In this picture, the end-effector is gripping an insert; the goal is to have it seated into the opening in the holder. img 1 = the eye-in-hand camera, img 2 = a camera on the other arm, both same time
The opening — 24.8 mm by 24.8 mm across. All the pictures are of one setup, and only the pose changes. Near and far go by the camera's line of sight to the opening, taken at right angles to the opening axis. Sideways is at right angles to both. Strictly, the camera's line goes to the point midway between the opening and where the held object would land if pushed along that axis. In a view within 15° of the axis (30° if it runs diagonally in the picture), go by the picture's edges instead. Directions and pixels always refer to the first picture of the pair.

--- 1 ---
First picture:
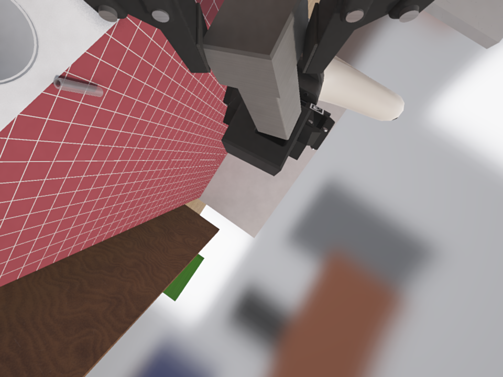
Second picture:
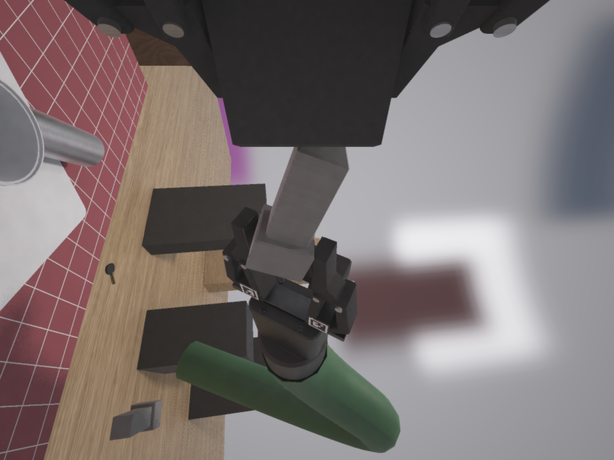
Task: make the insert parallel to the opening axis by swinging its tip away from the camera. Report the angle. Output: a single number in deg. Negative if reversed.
6.1
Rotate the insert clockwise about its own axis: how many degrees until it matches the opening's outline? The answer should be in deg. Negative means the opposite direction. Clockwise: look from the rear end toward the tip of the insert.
3.0
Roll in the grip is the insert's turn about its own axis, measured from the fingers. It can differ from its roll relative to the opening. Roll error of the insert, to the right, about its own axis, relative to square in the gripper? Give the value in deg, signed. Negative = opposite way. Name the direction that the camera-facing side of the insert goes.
-24.9
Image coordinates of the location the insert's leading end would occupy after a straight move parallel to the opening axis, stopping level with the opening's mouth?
[277, 127]
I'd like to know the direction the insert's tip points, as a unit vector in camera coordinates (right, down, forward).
[0.26, 0.26, 0.93]

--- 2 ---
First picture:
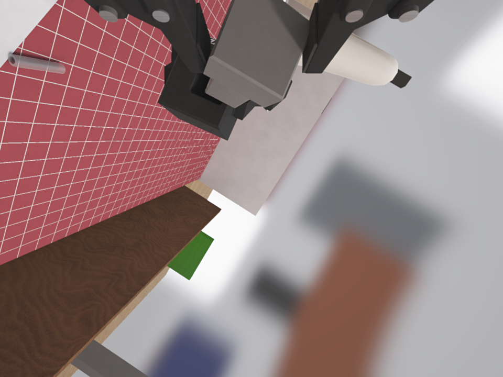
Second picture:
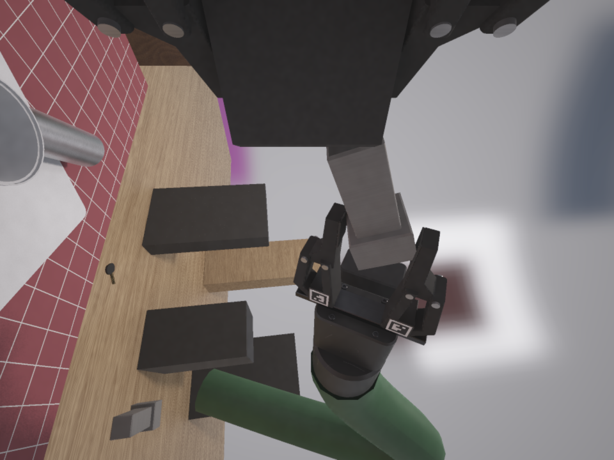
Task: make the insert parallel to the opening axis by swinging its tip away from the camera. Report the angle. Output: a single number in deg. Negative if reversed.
-15.7
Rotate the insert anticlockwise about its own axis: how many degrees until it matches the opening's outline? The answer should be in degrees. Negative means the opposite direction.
-1.5
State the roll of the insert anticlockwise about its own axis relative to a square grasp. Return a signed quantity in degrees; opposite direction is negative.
-23.6
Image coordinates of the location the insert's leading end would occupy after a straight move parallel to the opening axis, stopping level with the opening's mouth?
[227, 88]
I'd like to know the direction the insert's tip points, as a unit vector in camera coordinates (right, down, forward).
[-0.30, -0.19, 0.93]
